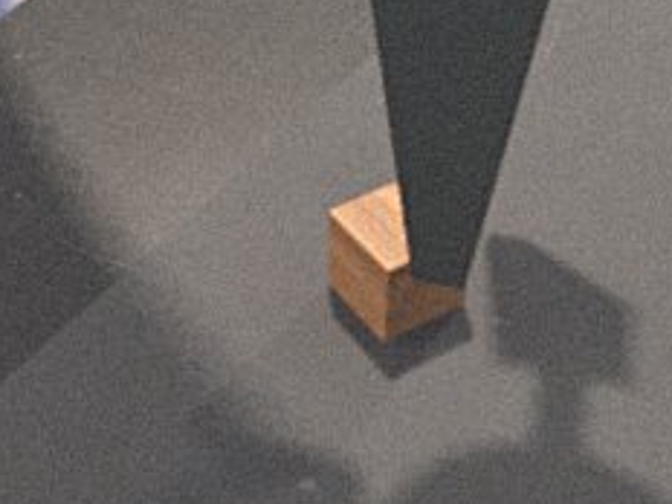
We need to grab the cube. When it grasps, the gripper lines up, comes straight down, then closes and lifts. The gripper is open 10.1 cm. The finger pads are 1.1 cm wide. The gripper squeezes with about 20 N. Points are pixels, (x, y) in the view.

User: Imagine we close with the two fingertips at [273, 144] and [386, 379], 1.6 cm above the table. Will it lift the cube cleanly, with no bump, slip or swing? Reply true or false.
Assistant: false
